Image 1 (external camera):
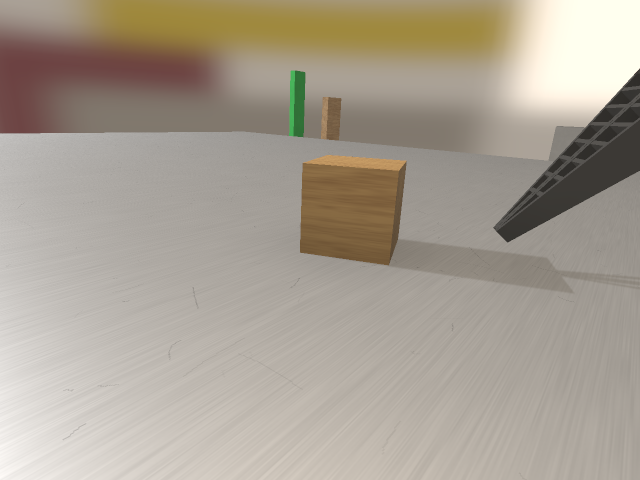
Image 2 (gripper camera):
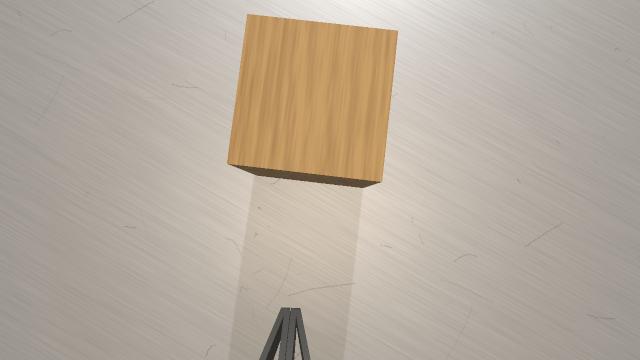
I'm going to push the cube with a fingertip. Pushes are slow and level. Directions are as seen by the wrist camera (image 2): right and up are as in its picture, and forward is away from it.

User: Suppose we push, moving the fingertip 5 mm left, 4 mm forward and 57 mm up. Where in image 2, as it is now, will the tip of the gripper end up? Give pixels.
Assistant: [277, 154]

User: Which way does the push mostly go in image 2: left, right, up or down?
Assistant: up

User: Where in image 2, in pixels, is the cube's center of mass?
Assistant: [315, 115]

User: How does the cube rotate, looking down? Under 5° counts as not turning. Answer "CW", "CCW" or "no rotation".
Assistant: CW
